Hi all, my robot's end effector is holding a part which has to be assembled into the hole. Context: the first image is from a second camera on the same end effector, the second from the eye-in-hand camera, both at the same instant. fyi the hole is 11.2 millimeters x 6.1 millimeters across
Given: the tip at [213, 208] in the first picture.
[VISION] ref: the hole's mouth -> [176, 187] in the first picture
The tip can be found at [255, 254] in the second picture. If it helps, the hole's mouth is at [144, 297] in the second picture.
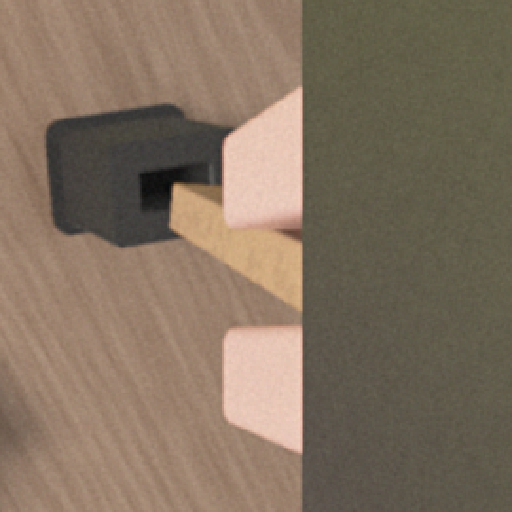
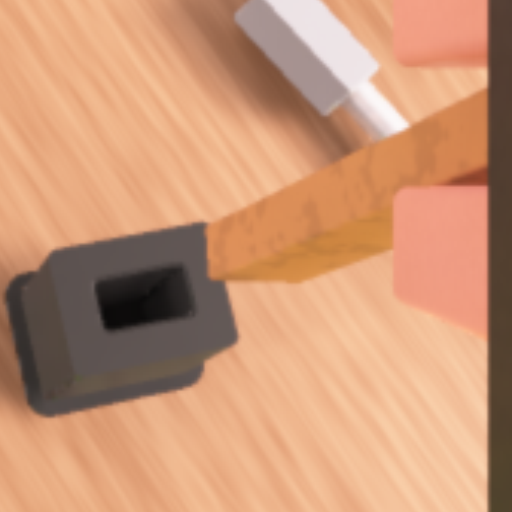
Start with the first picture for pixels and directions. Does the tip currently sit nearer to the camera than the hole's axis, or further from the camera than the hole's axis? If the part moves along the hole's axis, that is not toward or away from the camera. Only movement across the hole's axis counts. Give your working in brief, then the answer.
The first picture: tip at [213, 208], hole at [176, 187]
The second picture: tip at [255, 254], hole at [144, 297]
Let g be the gap along the axis, d the offset away from the first picture's camera, and s the offset downward in the first picture
s ≈ 1.2 mm
In the first picture it looks 5.3 mm out along the axis: 0.42 g + 0.91 d - 0.01 s = 5.3
In the second picture it looks 11.7 mm out along the axis: 0.29 g - 0.58 d + 0.76 s = 11.7
Solving: g = 25.4 mm, d = -5.9 mm
Answer: nearer
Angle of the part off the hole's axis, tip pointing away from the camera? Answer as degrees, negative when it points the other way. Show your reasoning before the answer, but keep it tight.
Tip at [213, 208]
30 mm back along its center line: [285, 244]
If it were straight, that would be at [336, 249]
The difference has a component of 46.6 px nearer to the camera
At about 8.43 px/mm, that's 46.6 / 8.43 = 5.5 mm
Its tail end leans asin(5.5 / 30) = 11° that way, so its tip points further from the camera
Answer: +11
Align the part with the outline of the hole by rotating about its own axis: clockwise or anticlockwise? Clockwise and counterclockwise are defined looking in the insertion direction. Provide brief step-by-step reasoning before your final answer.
Across its tip, its midline runs from [211, 231] to [215, 186]
Matched to the hole, that would run from [215, 231] to [211, 186]
So it's rolled about 10° clockwise
Answer: anticlockwise
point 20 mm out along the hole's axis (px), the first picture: [236, 206]
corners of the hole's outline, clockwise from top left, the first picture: [140, 172], [210, 162], [212, 202], [143, 213]
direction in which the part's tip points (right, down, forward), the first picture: [-0.05, -0.23, 0.97]
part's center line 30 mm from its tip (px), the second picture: [421, 183]
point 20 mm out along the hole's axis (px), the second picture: [185, 262]
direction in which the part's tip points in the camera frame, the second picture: [-0.36, 0.23, 0.90]
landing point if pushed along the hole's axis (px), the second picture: [192, 299]
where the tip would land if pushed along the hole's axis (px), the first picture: [139, 184]
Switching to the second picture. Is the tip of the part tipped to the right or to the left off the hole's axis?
left
